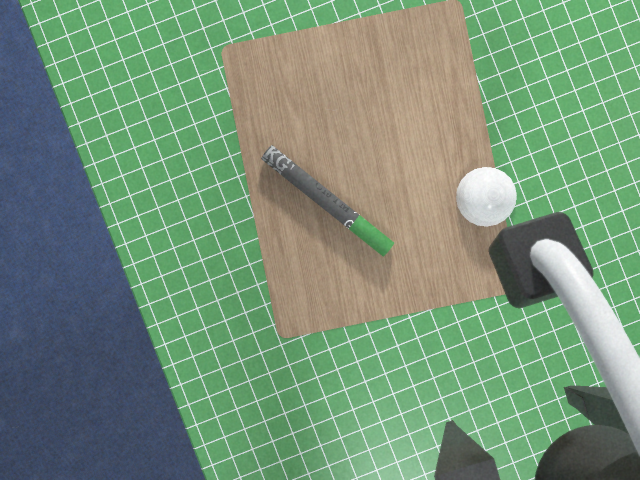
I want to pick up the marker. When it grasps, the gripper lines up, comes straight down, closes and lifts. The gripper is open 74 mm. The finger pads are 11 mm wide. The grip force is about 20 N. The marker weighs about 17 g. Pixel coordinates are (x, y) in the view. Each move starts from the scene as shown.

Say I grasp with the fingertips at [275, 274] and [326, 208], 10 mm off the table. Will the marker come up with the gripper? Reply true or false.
false

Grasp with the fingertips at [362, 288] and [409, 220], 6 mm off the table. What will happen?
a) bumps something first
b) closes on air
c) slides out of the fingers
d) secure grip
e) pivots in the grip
d

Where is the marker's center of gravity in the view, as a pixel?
[328, 201]

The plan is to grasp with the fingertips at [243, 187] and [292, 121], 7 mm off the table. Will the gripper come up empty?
No

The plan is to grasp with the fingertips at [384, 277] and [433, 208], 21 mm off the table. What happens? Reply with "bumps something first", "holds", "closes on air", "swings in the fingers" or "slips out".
closes on air

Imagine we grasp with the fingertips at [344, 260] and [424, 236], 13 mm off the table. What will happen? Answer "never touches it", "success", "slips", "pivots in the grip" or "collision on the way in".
slips
